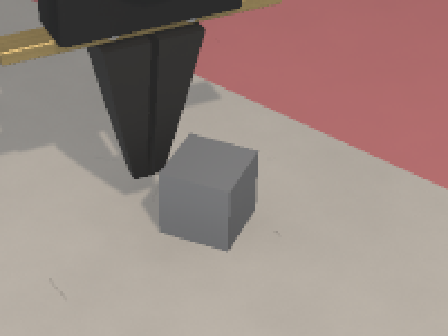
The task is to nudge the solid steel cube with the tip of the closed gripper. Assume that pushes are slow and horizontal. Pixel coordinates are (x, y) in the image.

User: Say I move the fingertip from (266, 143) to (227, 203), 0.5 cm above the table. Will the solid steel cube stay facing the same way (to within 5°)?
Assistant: No.
